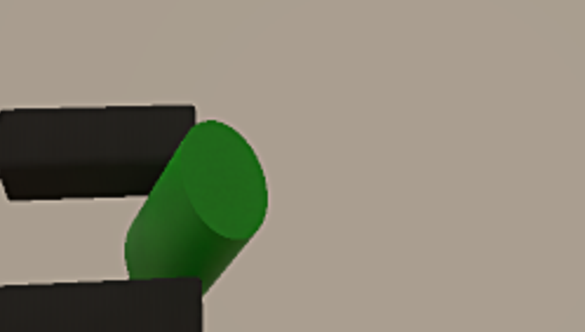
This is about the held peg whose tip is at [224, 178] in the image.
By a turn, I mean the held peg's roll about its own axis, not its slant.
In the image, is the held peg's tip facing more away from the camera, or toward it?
Toward
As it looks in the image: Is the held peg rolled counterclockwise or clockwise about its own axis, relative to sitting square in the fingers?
Counterclockwise
